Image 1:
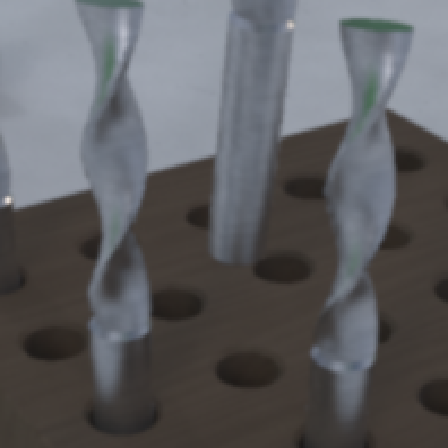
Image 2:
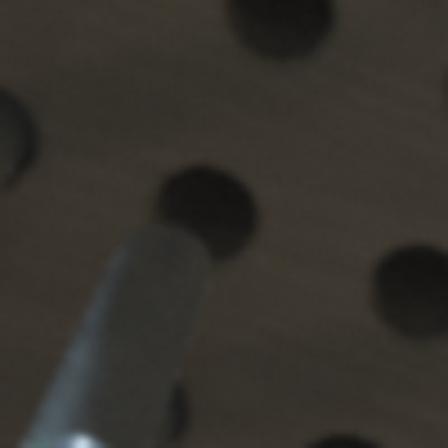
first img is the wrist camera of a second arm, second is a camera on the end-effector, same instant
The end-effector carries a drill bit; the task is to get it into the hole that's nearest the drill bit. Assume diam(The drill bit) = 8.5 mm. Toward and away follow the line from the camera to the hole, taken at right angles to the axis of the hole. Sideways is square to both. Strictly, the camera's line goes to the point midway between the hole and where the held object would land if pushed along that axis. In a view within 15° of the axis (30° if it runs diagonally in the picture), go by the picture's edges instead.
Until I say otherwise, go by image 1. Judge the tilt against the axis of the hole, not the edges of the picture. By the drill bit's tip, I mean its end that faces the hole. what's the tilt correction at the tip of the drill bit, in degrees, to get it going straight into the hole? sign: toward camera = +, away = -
+3°
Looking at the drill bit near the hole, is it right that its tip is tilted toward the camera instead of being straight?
No
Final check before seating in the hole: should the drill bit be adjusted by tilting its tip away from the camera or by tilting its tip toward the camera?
It should be adjusted by tilting its tip 3° toward the camera.
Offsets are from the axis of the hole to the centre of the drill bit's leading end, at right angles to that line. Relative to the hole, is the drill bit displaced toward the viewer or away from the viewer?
Away from the viewer
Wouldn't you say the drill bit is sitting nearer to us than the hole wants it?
No
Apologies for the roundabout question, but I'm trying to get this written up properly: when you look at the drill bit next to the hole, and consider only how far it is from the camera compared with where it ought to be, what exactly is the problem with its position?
It's too far from the camera
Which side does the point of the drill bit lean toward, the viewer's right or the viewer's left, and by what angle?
The viewer's left, 4°
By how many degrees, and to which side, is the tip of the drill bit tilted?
4° to the left
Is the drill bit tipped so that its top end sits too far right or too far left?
right
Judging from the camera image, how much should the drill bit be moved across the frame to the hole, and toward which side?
2 mm toward the right
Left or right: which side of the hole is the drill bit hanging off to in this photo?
left
